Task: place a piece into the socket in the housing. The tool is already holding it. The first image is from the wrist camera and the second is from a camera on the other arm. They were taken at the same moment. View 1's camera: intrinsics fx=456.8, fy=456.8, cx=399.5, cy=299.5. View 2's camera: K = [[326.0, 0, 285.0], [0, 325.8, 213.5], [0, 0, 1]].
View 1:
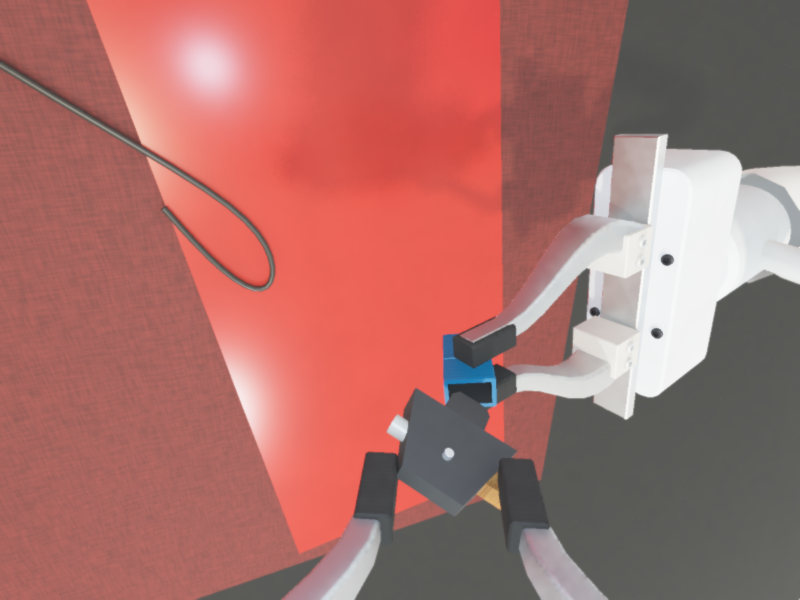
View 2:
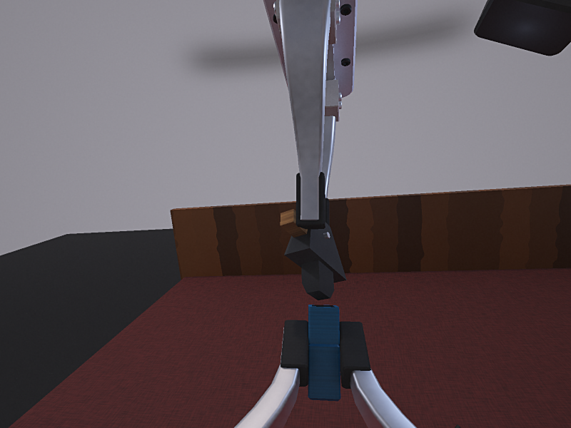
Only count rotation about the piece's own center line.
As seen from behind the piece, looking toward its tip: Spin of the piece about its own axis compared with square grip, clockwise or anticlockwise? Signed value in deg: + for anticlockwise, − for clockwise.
-22
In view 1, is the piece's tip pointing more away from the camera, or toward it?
Away
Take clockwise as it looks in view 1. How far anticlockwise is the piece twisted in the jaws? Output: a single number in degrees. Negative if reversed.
-22
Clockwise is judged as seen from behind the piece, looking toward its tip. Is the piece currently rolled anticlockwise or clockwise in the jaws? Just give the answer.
Clockwise
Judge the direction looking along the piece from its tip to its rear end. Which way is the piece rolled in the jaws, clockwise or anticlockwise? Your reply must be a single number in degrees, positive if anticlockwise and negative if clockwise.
22
